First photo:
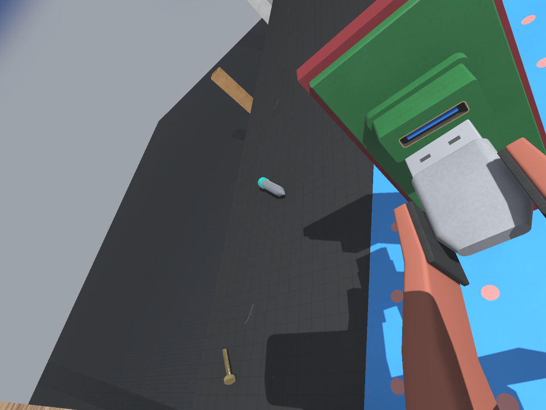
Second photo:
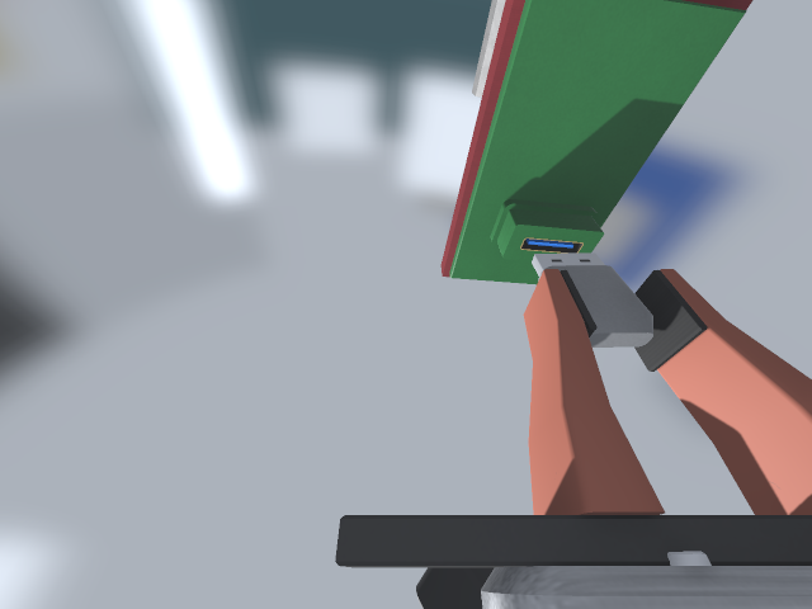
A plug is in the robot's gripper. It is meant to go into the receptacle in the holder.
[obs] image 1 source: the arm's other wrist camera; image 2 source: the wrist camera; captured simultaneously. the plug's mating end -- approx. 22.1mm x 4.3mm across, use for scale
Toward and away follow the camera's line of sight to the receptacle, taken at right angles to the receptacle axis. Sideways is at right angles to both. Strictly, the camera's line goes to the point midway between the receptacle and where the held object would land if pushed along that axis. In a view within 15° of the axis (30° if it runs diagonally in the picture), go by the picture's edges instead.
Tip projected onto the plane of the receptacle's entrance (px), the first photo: [429, 129]
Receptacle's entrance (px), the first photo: [432, 125]
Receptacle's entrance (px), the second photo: [551, 246]
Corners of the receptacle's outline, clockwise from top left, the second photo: [525, 238], [583, 243], [576, 253], [520, 248]
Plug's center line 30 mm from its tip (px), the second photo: [603, 318]
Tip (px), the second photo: [563, 257]
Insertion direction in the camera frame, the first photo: [-0.01, -0.75, 0.66]
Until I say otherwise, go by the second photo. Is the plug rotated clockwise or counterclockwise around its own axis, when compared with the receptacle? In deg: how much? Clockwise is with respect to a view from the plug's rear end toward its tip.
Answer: Counterclockwise, 6°
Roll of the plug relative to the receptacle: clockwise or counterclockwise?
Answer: Counterclockwise
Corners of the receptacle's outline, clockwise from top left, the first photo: [399, 140], [463, 101], [468, 110], [404, 147]
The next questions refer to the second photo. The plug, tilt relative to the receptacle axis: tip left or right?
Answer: Left
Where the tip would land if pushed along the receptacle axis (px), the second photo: [556, 245]
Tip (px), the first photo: [437, 143]
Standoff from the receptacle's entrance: 8 mm
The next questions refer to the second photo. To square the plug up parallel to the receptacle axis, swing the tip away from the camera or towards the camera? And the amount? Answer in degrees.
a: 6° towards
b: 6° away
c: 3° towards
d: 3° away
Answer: c
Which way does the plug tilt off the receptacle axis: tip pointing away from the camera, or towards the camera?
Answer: Away
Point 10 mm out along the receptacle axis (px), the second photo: [560, 263]
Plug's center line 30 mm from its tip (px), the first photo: [477, 215]
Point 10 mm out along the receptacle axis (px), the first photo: [443, 143]
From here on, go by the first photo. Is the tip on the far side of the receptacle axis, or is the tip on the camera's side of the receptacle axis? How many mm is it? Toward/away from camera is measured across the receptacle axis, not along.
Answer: Far side, 1 mm
